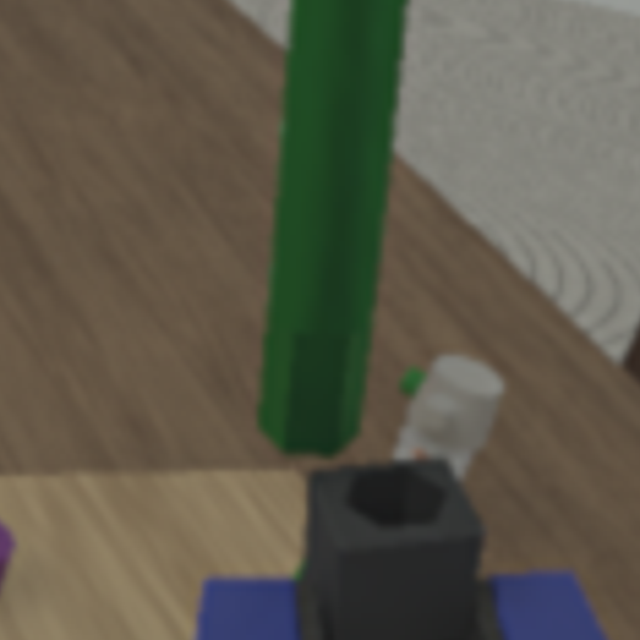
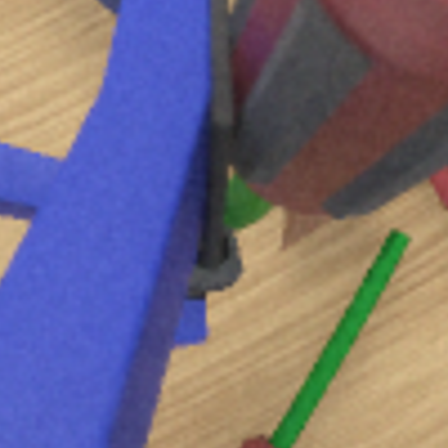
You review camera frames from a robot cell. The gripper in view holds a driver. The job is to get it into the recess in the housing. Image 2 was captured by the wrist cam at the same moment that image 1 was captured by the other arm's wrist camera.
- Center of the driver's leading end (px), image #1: (308, 435)
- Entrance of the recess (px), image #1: (395, 497)
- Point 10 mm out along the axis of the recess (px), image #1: (407, 372)
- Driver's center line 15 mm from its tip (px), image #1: (327, 242)
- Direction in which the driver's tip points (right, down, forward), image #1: [-0.04, 0.88, 0.47]
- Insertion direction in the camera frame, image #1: [0.01, 0.88, 0.48]
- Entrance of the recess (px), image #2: (208, 248)
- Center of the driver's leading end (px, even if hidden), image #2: (238, 209)
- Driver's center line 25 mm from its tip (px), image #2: (256, 187)
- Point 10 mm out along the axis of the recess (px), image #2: (212, 239)
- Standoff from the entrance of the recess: 1.9 mm
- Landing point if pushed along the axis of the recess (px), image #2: (237, 210)
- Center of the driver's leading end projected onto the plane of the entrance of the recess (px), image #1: (306, 457)

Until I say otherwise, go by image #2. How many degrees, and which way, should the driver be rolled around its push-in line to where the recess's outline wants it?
13° counterclockwise.

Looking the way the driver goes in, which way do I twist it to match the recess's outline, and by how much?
Counterclockwise, 13°

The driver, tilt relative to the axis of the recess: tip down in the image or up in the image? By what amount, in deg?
2 deg up

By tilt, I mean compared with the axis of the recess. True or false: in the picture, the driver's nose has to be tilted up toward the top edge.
False

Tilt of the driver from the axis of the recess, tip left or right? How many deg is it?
1 deg left

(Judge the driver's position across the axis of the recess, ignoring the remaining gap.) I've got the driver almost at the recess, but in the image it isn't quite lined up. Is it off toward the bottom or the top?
top

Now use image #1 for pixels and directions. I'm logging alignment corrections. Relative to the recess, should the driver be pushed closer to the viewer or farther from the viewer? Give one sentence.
It should be pushed closer to the viewer.

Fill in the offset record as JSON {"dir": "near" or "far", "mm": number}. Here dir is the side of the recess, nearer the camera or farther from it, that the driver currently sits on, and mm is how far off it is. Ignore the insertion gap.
{"dir": "far", "mm": 4.0}
